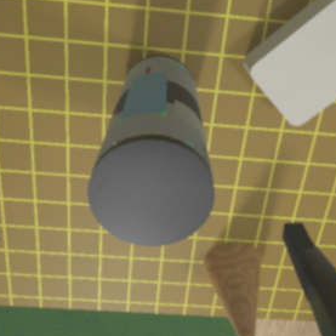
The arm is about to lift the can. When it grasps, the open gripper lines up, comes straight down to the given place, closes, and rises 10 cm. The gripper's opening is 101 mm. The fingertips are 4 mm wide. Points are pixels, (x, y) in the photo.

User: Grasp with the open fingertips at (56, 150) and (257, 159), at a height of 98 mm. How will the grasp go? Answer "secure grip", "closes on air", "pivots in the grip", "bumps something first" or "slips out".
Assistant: secure grip
